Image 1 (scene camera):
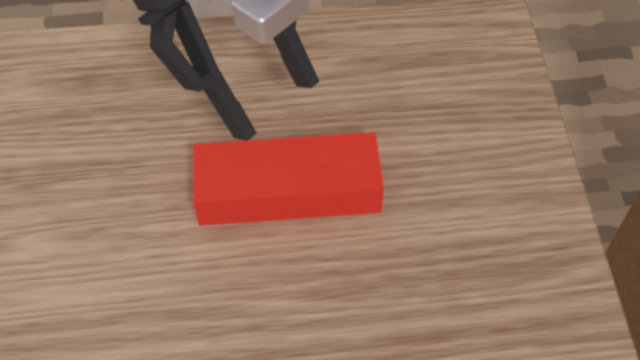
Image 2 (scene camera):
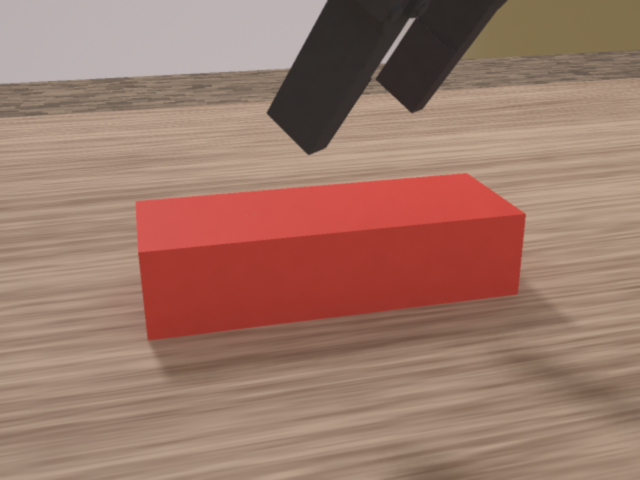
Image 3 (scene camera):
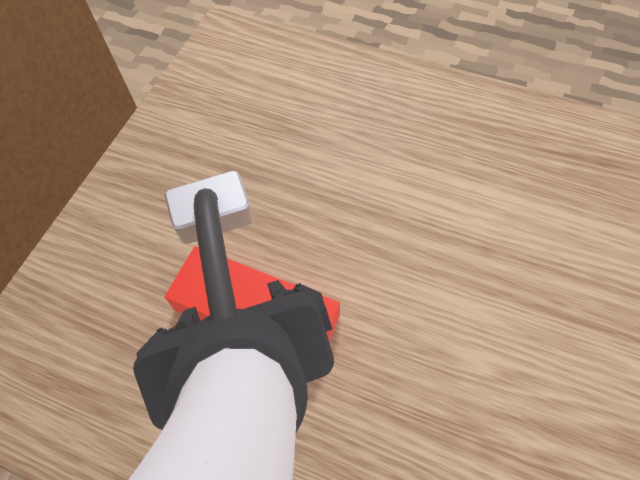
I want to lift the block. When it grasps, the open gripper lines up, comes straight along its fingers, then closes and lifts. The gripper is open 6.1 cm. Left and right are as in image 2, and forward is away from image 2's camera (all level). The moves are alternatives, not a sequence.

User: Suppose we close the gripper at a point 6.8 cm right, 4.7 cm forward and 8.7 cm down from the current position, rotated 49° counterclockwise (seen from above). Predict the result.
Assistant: A finger hits the table on the way in.

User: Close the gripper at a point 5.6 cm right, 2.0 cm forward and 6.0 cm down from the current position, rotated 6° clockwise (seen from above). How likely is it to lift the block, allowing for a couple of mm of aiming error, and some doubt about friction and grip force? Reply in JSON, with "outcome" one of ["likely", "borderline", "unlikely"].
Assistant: {"outcome": "unlikely"}

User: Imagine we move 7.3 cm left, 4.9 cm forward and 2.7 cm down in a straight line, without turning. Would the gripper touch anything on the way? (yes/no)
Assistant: no

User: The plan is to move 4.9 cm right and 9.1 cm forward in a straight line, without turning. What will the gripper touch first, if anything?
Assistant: Nothing

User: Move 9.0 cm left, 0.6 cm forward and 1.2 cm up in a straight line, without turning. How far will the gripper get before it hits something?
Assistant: All the way
